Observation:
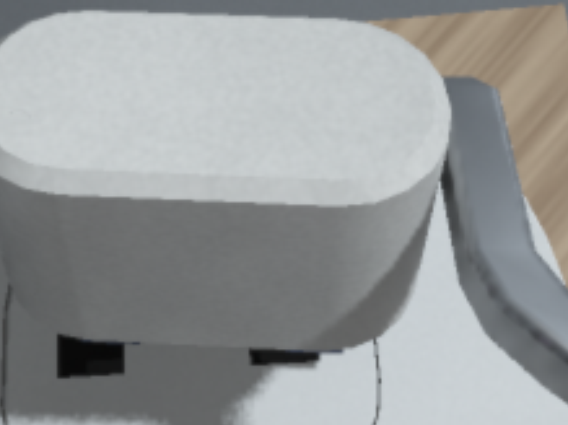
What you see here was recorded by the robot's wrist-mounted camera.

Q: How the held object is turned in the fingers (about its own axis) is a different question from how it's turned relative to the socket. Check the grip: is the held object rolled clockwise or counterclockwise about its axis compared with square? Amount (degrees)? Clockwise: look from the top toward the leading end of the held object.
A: Clockwise, 5°
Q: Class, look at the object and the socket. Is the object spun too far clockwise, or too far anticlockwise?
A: clockwise
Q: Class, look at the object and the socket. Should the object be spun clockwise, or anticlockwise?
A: anticlockwise
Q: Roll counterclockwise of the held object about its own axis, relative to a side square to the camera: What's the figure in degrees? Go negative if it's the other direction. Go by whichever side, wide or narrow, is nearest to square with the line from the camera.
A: -5
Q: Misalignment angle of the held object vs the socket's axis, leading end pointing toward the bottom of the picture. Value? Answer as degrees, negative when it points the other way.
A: 14
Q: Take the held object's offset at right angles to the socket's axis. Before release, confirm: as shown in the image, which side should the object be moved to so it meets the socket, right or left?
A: Left
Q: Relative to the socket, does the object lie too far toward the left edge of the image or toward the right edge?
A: It lies too far toward the right edge.
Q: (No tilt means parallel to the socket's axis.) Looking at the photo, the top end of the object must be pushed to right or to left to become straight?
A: left
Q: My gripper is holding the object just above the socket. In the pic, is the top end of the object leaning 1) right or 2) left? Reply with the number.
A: 1
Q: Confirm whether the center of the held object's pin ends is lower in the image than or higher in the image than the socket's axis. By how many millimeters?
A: Higher, 0.2 mm
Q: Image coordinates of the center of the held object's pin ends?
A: (213, 333)
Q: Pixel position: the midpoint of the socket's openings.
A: (186, 345)
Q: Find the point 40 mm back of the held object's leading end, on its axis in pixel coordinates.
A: (205, 114)
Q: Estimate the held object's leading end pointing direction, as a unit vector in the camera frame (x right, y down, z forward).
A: [0.03, 0.65, 0.76]
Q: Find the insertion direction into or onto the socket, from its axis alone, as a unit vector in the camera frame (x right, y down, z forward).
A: [0.12, 0.45, 0.89]
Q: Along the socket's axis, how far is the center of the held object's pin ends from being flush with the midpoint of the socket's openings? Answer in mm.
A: Unclear from nearly end-on: roughly 0 to 9 mm. A side view would help.
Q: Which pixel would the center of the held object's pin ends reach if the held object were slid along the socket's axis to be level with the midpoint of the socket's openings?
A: (217, 342)
